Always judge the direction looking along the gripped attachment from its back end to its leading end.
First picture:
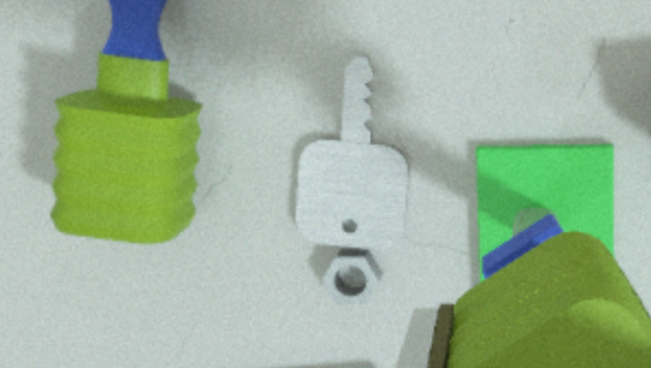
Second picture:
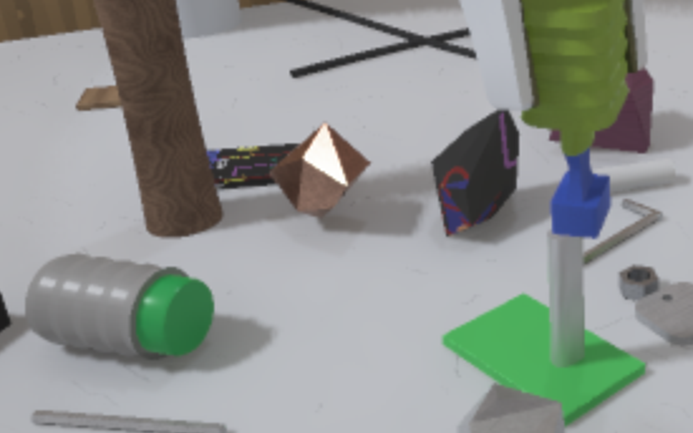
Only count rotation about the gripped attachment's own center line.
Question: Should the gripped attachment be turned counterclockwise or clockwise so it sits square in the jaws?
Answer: Clockwise
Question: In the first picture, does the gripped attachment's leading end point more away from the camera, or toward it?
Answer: Away
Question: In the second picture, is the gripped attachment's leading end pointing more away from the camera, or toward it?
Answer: Away
